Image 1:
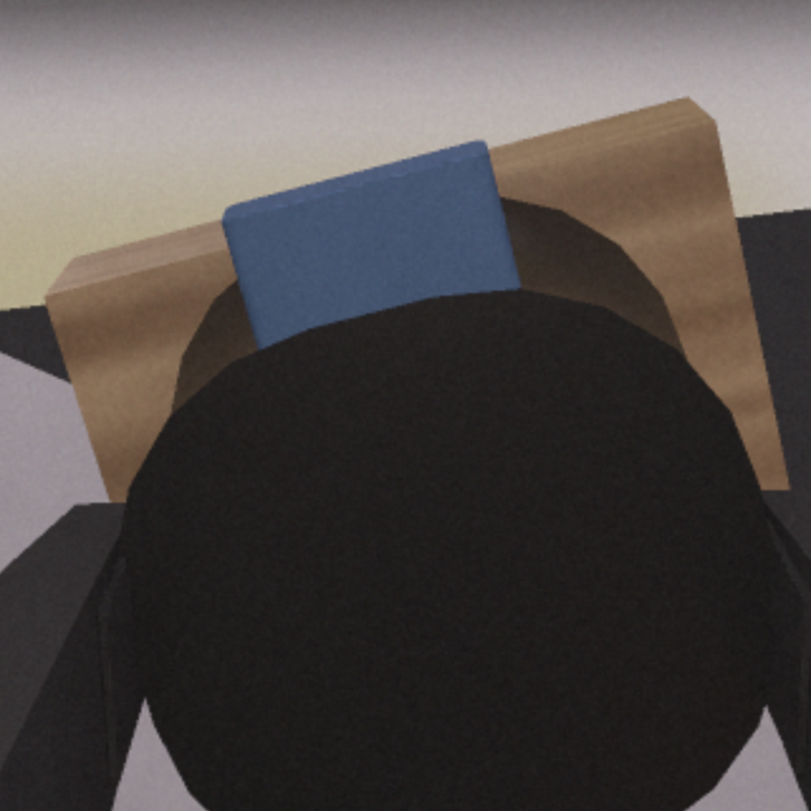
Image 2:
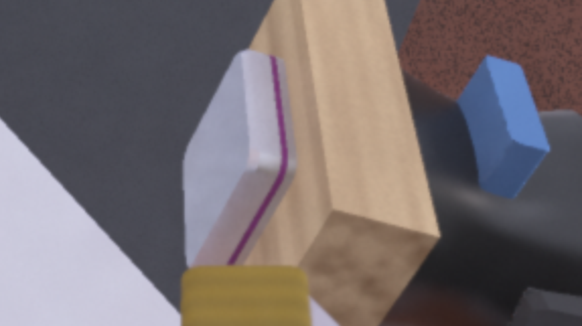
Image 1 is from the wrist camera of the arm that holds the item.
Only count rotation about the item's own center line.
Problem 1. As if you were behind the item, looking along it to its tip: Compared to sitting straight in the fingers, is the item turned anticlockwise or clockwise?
anticlockwise

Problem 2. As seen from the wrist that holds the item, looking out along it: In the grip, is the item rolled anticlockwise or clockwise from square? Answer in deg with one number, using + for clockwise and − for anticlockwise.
-13
